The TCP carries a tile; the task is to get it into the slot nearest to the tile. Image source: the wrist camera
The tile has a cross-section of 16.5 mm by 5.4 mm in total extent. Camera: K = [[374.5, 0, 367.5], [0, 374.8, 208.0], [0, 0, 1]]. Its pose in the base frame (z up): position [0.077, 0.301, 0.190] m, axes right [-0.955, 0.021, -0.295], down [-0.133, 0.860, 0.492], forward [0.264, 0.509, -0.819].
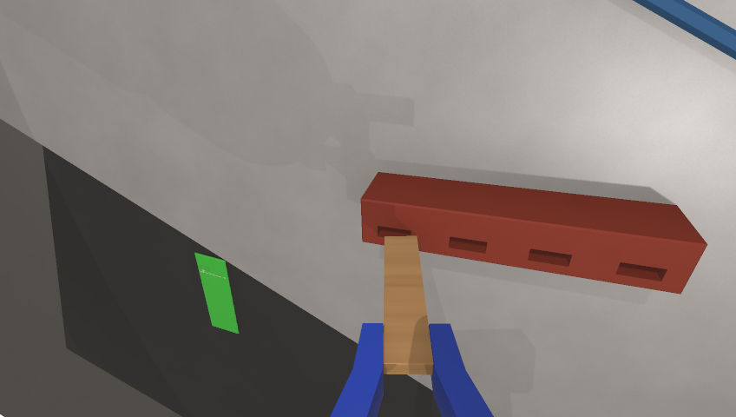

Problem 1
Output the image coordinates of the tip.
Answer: [400, 240]
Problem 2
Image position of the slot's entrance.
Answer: [394, 233]
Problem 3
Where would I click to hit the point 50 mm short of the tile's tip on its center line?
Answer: [404, 311]
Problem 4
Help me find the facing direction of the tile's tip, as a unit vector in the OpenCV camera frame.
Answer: [0.04, -0.48, 0.87]
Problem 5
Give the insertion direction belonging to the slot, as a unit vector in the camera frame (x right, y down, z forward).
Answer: [0.30, -0.49, 0.82]
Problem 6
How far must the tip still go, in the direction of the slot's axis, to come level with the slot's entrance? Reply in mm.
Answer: 3 mm
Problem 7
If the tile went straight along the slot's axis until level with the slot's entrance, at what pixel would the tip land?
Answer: [402, 236]
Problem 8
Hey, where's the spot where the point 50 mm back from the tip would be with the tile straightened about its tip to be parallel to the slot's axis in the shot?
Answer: [372, 310]
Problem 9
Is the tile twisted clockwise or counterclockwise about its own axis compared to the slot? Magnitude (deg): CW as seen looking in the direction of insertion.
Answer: counterclockwise, 1°
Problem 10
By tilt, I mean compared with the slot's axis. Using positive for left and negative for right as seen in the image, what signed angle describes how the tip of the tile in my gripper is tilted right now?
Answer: 14°
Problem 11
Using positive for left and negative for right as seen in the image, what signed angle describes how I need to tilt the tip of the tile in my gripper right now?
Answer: -14°
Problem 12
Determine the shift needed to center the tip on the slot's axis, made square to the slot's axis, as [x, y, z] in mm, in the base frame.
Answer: [4.3, -1.2, 0.0]
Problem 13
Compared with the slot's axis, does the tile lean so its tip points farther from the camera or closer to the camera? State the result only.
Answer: farther
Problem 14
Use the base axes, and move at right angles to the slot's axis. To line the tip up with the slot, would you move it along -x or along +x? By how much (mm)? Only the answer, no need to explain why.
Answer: +x, 4 mm
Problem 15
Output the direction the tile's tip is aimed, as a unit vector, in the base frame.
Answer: [0.25, 0.03, -0.97]
